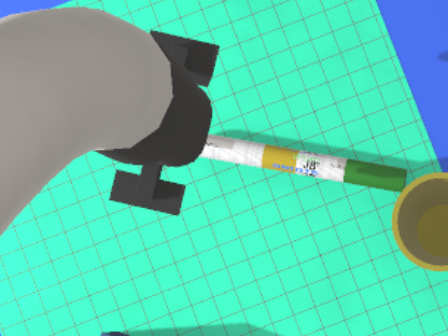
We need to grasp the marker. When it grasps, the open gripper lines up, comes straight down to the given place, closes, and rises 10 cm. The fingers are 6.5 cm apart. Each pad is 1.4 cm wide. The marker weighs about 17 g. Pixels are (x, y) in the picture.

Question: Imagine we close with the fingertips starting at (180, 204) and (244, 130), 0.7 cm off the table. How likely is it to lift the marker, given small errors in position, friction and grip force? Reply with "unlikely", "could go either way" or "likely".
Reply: could go either way
